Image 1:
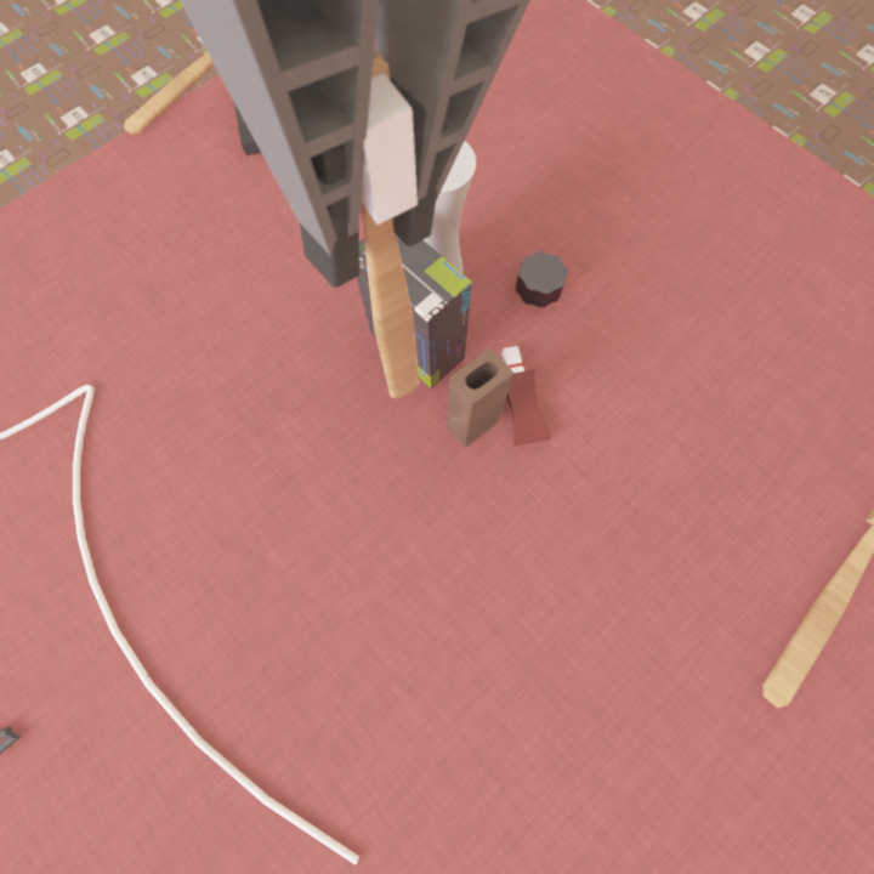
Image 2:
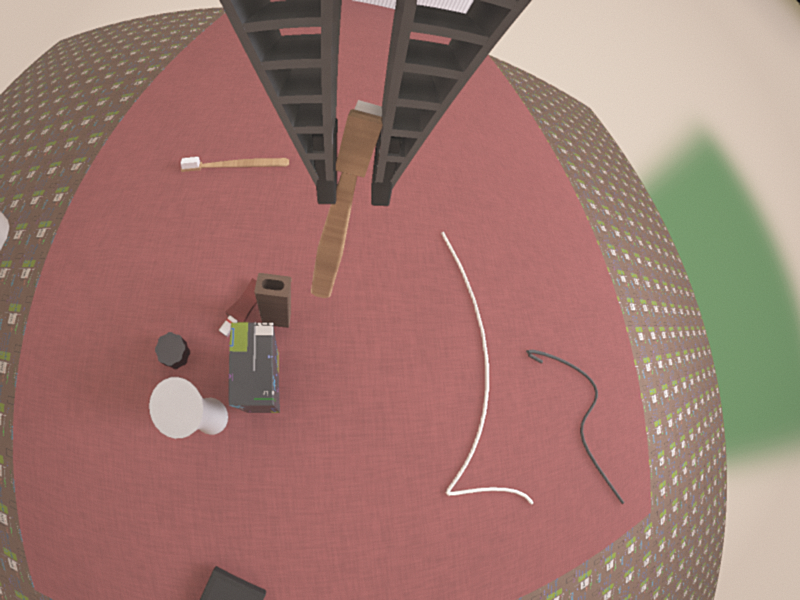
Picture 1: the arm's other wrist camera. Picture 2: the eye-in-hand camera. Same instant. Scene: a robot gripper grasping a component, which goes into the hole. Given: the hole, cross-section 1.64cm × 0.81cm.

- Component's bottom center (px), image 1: [405, 391]
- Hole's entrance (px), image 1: [481, 375]
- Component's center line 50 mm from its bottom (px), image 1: [395, 329]
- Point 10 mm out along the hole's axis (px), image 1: [483, 365]
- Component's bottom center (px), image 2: [320, 295]
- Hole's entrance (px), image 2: [272, 284]
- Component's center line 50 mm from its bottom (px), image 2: [329, 255]
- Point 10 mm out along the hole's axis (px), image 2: [272, 278]
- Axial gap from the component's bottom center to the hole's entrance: 13.4 mm
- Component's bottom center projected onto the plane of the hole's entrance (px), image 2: [318, 303]
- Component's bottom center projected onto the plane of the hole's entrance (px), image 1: [407, 403]
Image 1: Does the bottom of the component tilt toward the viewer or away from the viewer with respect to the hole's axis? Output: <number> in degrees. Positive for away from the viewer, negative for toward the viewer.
0
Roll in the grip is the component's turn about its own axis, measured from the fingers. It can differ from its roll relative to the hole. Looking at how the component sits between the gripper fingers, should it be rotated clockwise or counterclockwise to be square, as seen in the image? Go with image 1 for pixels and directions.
Counterclockwise
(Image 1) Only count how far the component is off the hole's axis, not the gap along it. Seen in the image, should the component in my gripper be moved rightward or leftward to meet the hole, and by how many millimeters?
Rightward, 32.2 mm
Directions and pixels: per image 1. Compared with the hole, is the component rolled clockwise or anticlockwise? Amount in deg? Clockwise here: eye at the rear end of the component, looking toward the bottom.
Clockwise, 6 deg
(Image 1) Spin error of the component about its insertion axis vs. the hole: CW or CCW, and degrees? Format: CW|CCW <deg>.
CW 6
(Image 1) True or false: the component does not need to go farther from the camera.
False
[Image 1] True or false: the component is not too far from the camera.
True
